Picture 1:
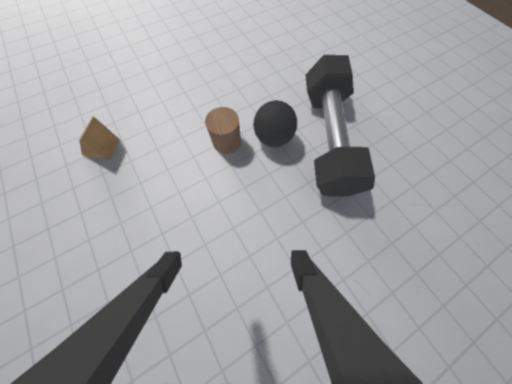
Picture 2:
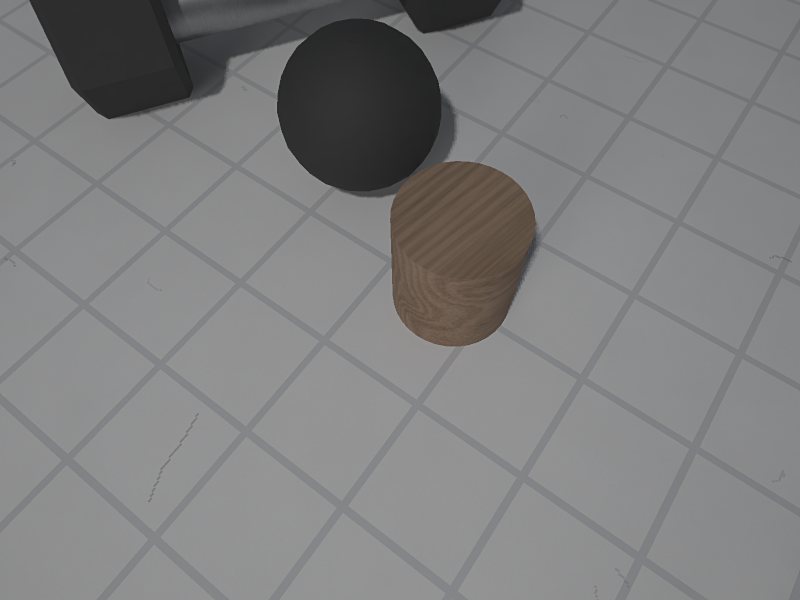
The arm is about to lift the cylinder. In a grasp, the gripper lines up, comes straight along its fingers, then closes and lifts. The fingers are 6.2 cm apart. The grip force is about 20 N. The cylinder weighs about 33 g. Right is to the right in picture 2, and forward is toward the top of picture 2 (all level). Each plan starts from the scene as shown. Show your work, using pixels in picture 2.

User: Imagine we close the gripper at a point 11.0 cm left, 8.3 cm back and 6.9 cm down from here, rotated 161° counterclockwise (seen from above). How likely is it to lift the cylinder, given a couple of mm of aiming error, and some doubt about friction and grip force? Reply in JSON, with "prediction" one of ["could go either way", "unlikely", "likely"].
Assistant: Open fingertips: (514, 135) and (554, 312)
Their height above the table: 4.0 cm
Way in: clear.
The fingers overlap it by 0.7 cm from their tips.
They meet a corner or a slope.
That's too steep for friction to hold.
Answer: {"prediction": "unlikely"}

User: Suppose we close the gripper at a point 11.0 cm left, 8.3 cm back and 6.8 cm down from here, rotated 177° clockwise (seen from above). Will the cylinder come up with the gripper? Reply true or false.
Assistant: Open fingertips: (479, 142) and (598, 302)
Their height above the table: 4.1 cm
Way in: clear.
The fingers overlap it by 0.6 cm from their tips.
They meet a corner or a slope.
That's too steep for friction to hold.
Answer: false

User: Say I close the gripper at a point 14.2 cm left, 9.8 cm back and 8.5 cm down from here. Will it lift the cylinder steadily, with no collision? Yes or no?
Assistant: Open fingertips: (381, 212) and (468, 380)
Their height above the table: 2.4 cm
Way in: clear.
The fingers overlap it by 2.7 cm from their tips.
Width at the pads: 4.0 cm
Once gripped, the pads press on it about 5° from head-on.
Weight: about 33 g
Center of mass: (456, 258)
The pads can hold that.
Answer: Yes

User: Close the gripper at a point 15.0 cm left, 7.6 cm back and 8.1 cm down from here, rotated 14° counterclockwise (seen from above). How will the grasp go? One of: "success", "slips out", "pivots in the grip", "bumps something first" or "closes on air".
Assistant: Open fingertips: (336, 160) and (458, 291)
Their height above the table: 2.8 cm
Way in: a finger hits the ball at (378, 47).
Answer: bumps something first

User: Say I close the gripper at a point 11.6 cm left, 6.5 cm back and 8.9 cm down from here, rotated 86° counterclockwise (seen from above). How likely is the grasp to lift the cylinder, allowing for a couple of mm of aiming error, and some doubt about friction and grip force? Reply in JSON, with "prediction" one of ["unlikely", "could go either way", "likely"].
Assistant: Open fingertips: (409, 235) and (583, 184)
Their height above the table: 2.0 cm
Way in: a finger hits the cylinder at (405, 207).
Answer: {"prediction": "unlikely"}

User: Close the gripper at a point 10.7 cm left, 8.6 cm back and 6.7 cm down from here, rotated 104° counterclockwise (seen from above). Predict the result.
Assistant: Open fingertips: (462, 279) and (624, 169)
Their height above the table: 4.2 cm
Way in: a finger hits the cylinder at (430, 272).
Answer: A finger hits the cylinder on the way in.
